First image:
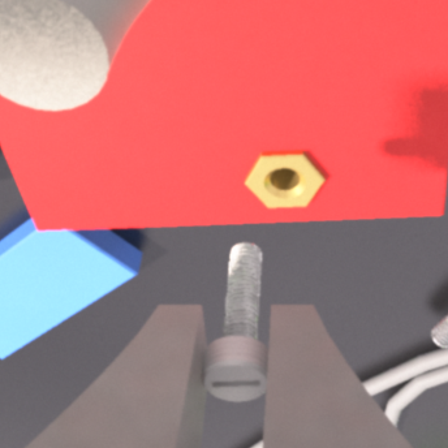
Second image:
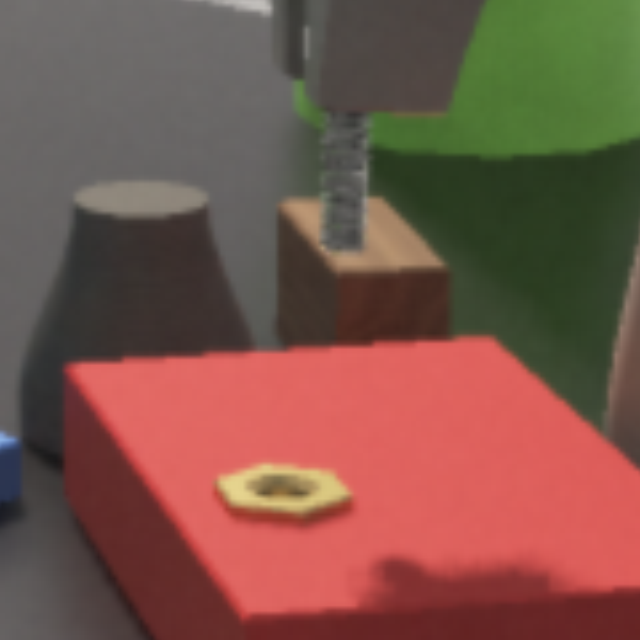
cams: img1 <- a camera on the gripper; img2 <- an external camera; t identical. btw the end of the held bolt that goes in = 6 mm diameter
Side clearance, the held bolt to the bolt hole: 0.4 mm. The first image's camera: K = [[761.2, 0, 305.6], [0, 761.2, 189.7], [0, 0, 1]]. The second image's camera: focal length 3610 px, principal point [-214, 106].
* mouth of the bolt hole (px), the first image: [284, 183]
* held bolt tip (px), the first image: [246, 252]
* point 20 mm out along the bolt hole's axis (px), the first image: [282, 248]
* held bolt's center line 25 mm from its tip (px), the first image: [237, 363]
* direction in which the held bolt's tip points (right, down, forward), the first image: [0.00, -0.67, 0.75]
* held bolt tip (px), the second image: [342, 248]
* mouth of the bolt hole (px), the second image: [283, 486]
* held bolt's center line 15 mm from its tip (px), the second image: [347, 132]
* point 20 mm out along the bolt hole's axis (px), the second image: [284, 335]
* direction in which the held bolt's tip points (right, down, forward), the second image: [0.00, 0.97, 0.23]
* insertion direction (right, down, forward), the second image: [0.02, 0.97, 0.23]
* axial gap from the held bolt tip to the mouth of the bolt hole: 29.1 mm
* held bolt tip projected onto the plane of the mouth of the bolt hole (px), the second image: [339, 466]
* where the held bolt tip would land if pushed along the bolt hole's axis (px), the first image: [254, 153]
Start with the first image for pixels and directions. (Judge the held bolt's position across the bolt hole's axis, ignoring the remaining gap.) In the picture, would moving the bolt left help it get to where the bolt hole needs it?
No
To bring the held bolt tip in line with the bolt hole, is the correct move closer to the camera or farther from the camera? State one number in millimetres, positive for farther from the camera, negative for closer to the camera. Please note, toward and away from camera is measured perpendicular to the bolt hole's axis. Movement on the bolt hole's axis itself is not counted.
8.3
